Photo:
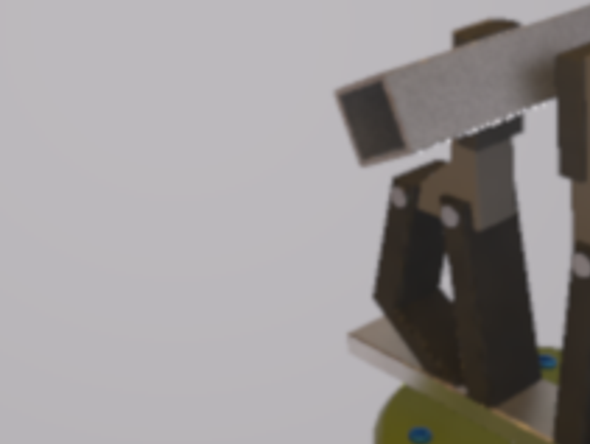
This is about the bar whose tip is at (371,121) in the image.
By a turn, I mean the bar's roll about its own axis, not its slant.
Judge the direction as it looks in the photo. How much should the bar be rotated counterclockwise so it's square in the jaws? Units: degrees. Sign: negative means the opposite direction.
-25
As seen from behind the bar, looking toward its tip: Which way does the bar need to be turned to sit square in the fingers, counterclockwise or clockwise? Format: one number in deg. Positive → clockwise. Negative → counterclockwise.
-25
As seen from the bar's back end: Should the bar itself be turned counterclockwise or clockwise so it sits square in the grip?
Counterclockwise
